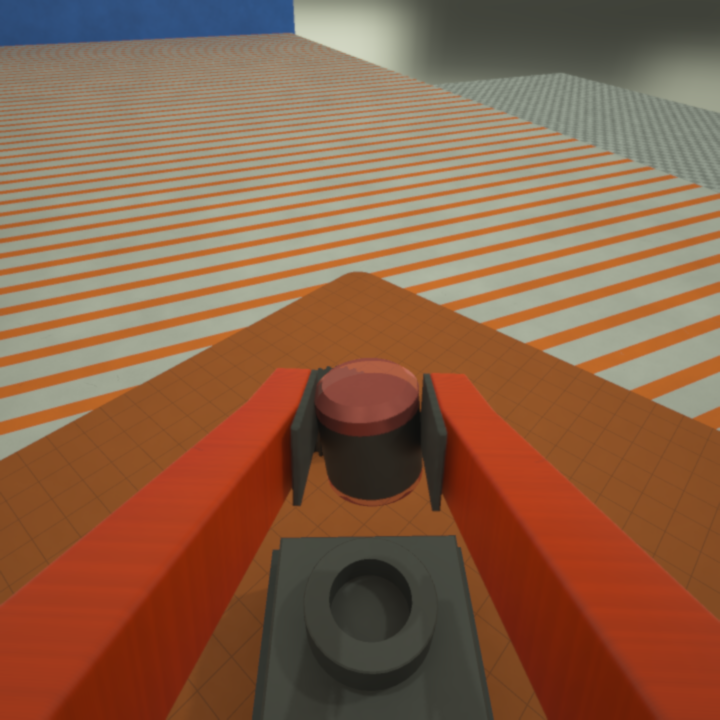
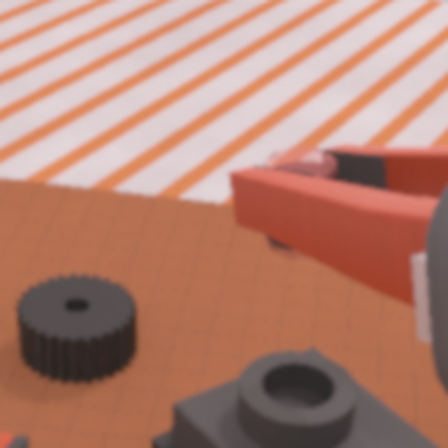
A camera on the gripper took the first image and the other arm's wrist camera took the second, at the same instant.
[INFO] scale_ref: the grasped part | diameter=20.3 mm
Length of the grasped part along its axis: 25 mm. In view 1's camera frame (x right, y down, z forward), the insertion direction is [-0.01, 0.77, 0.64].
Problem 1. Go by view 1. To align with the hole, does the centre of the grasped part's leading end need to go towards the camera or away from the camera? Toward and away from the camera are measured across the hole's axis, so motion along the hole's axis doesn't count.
Towards
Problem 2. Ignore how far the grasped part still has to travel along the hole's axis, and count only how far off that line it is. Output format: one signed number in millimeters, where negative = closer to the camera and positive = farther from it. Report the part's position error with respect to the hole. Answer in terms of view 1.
4.5
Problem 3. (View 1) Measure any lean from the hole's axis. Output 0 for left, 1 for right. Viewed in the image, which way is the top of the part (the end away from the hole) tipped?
0
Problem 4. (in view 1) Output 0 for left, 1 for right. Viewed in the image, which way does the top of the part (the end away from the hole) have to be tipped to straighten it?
1
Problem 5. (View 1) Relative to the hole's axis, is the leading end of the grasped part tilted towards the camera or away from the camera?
Towards
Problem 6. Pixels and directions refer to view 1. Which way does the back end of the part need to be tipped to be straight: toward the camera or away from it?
The back end needs to be tipped toward the camera.
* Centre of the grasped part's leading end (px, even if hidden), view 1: (375, 476)
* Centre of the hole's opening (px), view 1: (370, 597)
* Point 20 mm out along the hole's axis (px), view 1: (372, 559)
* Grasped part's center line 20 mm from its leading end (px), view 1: (367, 401)
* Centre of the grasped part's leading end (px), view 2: (304, 244)
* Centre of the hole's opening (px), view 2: (298, 385)
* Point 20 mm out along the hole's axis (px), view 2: (304, 330)
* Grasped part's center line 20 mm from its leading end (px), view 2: (298, 177)
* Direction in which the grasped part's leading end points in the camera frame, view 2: [0.09, 0.79, 0.61]
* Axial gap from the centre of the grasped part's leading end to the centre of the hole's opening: 46.2 mm
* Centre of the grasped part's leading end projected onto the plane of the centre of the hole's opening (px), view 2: (289, 377)
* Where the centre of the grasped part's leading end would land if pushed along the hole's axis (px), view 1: (370, 581)
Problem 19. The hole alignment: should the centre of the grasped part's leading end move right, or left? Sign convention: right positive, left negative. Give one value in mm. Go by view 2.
3.0
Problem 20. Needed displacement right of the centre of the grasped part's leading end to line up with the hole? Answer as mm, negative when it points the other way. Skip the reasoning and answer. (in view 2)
3.0
